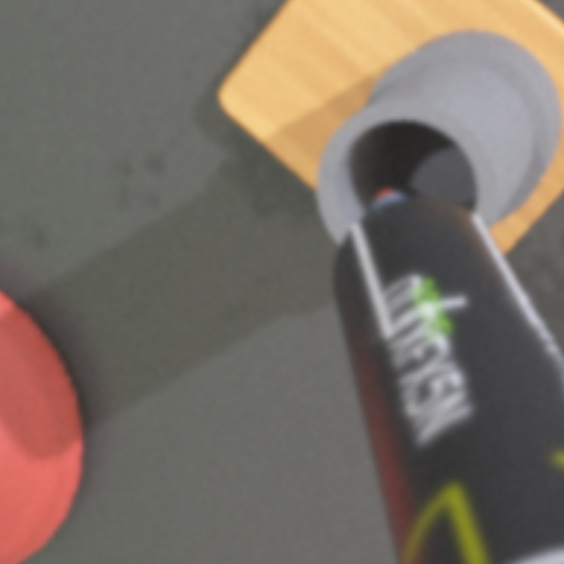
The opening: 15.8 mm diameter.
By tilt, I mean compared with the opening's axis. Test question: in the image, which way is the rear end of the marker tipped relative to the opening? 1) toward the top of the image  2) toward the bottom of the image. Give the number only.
2
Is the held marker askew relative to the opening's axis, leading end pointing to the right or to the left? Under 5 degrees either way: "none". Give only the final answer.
Left
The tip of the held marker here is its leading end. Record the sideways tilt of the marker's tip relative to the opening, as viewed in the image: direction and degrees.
Left, 19.5°
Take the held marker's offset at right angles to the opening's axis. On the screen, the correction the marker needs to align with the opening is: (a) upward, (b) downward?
(b) downward
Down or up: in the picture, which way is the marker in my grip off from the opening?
up
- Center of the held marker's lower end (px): (385, 197)
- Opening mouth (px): (405, 190)
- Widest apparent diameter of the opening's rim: 146 px
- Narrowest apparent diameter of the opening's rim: 138 px
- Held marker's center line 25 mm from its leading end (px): (418, 280)
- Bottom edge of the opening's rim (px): (404, 260)
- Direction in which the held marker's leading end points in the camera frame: [-0.06, -0.28, 0.96]
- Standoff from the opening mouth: 9 mm
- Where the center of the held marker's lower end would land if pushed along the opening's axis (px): (404, 178)
